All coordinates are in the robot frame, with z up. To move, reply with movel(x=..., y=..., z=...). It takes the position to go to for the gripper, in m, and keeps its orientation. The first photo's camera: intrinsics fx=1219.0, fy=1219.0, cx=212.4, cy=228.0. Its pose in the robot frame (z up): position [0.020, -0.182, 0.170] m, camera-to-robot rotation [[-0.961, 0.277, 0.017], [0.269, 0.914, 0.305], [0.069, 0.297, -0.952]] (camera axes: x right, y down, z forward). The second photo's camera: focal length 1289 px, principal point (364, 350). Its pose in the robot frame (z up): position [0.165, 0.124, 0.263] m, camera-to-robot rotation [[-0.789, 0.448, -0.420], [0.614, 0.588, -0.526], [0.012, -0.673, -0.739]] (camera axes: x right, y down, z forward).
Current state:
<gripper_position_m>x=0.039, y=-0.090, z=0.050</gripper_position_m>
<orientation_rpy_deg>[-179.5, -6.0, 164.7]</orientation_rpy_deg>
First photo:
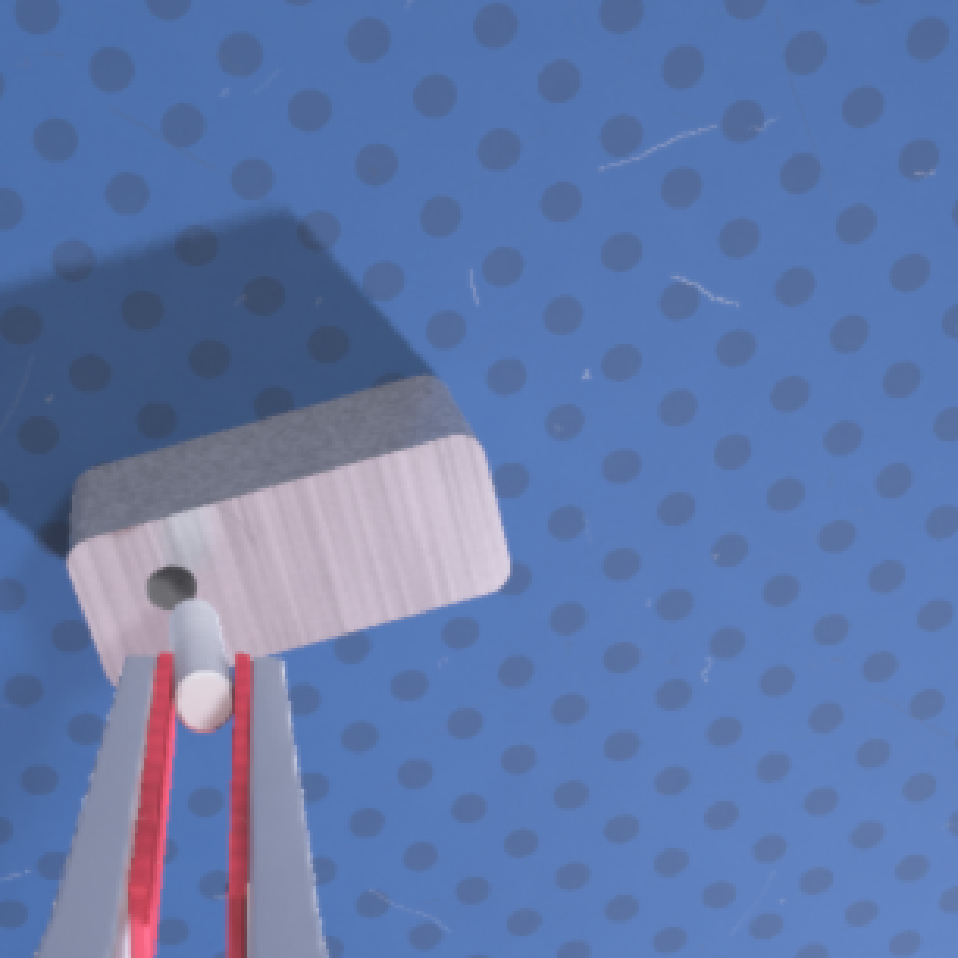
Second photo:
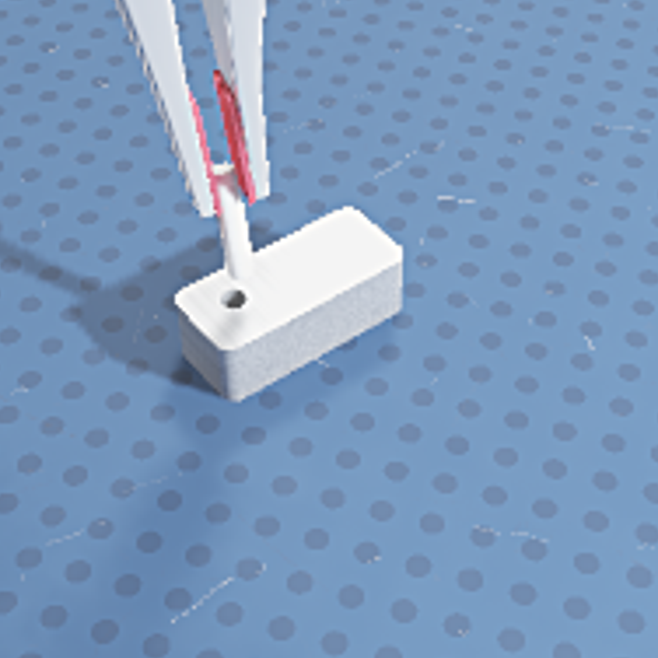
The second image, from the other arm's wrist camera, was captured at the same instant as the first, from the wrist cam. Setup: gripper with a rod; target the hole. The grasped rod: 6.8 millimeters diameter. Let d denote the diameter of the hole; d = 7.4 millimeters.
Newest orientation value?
[-179.5, -6.0, 164.7]
